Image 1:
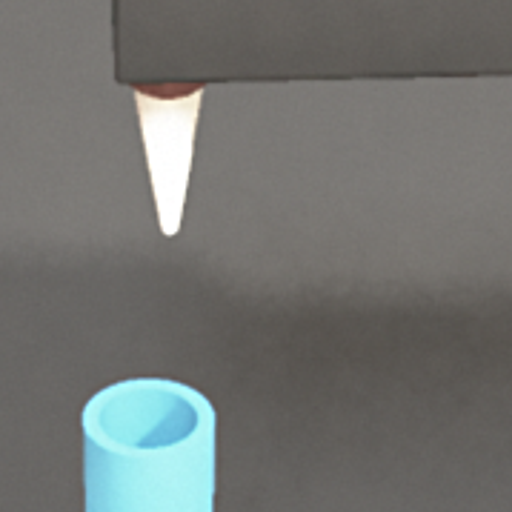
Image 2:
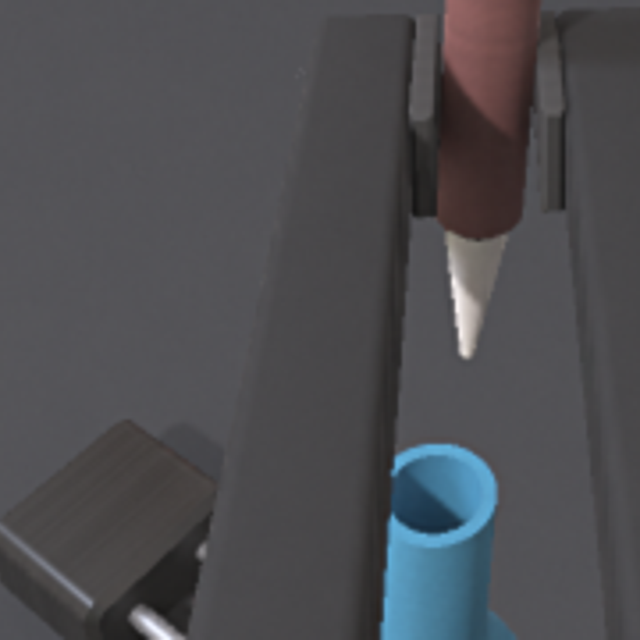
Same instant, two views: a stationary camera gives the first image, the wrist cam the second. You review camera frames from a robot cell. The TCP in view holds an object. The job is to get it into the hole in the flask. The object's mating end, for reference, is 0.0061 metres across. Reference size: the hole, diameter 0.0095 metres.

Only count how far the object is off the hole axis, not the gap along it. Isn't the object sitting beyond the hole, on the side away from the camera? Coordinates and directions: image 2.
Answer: No
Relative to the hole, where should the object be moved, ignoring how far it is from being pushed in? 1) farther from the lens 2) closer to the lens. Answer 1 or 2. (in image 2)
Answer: 1
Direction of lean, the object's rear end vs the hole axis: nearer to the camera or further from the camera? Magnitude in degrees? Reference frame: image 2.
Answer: further, 0.7 degrees
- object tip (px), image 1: (169, 229)
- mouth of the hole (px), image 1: (148, 418)
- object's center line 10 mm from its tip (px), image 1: (168, 133)
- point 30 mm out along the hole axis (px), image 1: (148, 144)
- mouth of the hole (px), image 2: (435, 493)
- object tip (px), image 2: (467, 352)
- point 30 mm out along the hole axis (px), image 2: (450, 248)
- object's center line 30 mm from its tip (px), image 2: (488, 76)
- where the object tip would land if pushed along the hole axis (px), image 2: (457, 510)
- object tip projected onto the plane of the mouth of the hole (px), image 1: (168, 404)
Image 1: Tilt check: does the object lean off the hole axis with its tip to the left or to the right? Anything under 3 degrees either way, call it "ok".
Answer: ok
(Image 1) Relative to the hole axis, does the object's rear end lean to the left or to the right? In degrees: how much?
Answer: left, 0.7 degrees
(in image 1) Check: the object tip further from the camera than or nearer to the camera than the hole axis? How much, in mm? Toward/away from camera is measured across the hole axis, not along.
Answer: further, 2.2 mm
